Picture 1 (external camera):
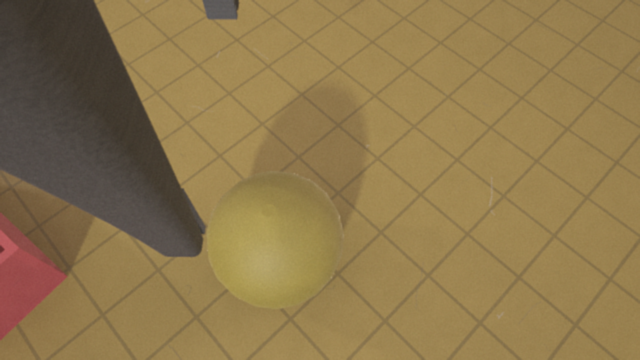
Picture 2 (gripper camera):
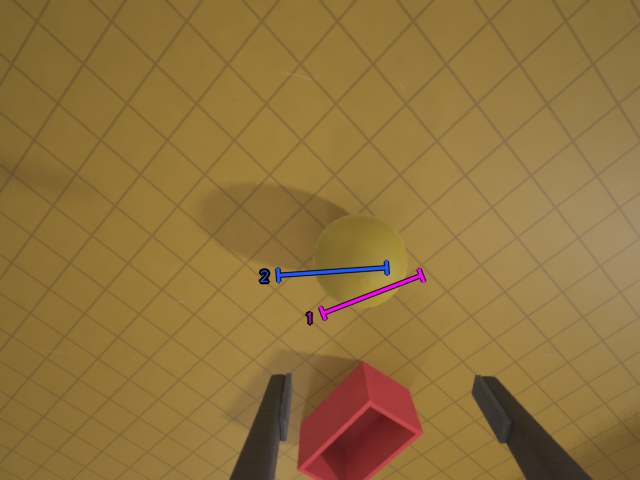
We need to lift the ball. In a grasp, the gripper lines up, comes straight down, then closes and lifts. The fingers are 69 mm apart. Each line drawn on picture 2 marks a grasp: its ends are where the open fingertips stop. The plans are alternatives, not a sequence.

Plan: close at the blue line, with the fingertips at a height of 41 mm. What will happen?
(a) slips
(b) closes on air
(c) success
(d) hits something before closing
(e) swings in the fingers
d

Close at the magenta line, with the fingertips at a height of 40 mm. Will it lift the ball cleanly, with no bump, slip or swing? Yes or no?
No
